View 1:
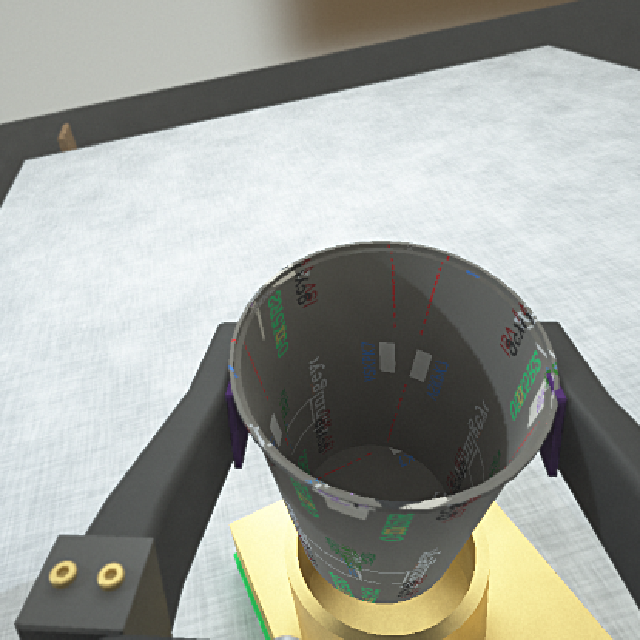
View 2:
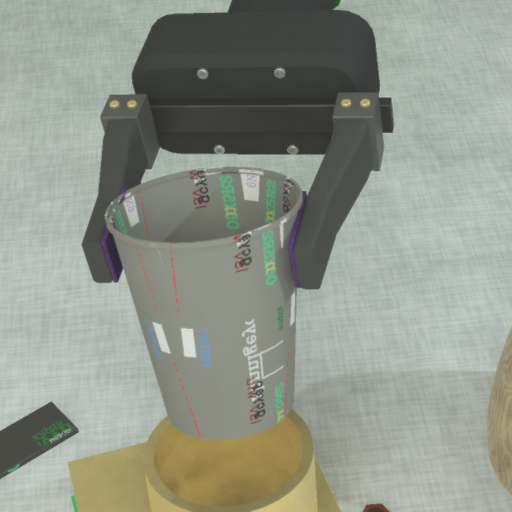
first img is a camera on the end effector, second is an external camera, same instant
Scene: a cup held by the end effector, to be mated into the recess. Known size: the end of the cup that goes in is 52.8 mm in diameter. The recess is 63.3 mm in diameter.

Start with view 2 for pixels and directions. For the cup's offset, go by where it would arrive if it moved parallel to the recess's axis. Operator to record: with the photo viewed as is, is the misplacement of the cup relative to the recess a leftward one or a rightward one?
Rightward

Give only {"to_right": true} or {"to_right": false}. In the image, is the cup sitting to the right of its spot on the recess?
{"to_right": true}

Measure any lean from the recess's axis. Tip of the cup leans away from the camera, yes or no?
No

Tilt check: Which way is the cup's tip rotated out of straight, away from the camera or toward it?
The tip is rotated 12° toward the camera.

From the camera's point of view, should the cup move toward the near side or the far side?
Toward the near side.

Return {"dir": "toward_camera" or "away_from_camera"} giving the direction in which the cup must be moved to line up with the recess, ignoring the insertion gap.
{"dir": "toward_camera"}
